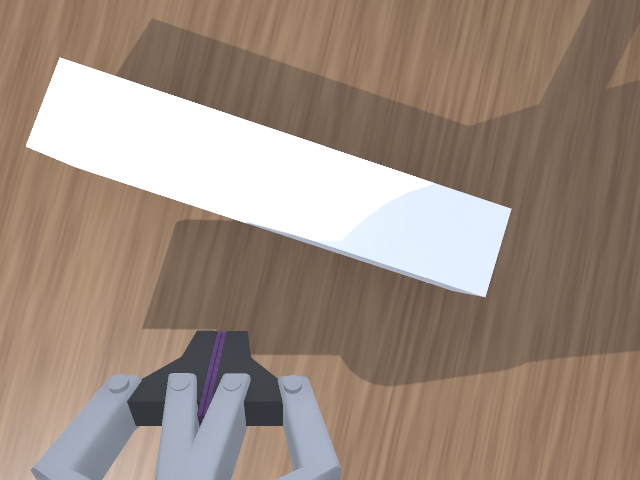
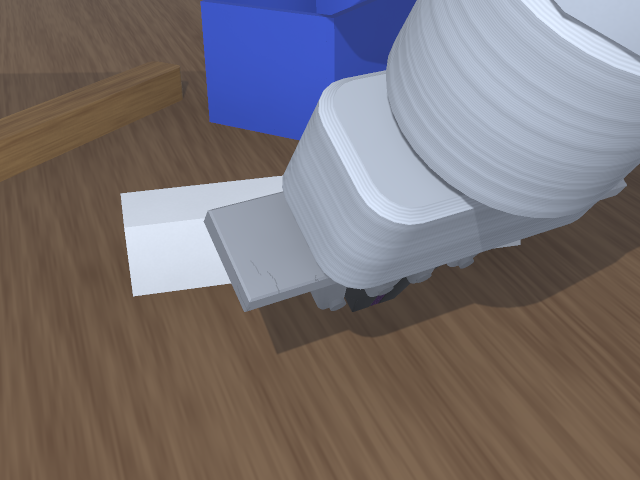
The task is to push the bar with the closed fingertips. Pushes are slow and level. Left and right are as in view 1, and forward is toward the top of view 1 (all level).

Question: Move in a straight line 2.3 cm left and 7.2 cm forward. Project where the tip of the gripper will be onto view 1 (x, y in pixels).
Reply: (151, 105)

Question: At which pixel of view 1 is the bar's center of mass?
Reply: (277, 186)

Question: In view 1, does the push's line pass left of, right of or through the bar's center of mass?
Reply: Left of it

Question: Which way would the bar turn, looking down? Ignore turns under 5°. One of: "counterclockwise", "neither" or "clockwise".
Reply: clockwise
